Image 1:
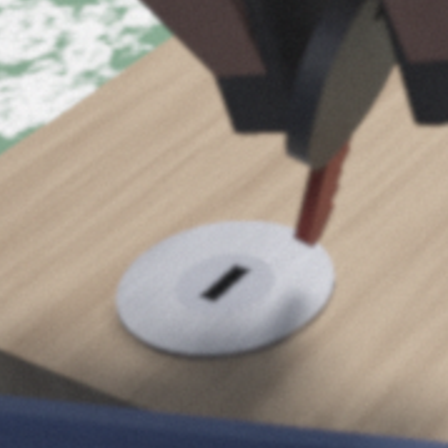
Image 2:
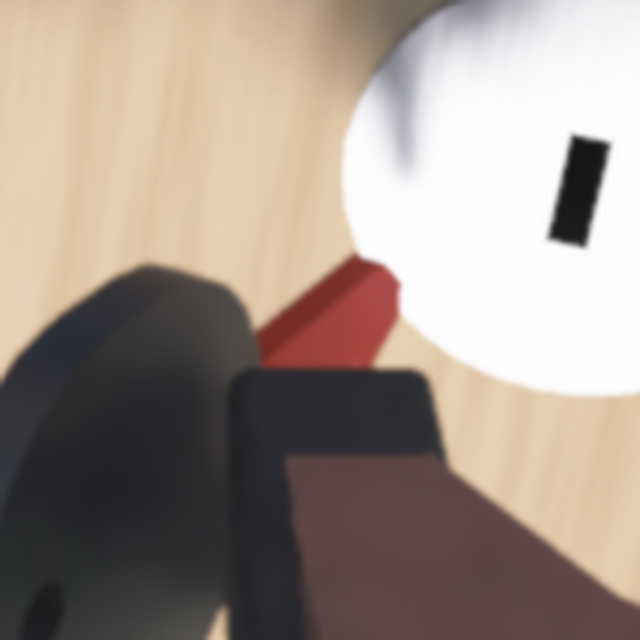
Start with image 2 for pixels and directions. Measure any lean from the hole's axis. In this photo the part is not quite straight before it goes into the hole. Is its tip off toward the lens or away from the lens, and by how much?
Away from the lens, 2°
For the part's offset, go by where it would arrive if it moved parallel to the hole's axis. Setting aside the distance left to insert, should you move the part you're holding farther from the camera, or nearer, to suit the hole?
Nearer
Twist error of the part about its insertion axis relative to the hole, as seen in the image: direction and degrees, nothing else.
counterclockwise 7°
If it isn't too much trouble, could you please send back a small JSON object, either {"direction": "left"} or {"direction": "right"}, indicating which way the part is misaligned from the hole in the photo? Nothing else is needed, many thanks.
{"direction": "left"}
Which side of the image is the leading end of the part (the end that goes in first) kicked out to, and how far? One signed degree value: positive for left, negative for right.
-20°
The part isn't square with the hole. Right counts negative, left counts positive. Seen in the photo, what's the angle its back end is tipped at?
20°
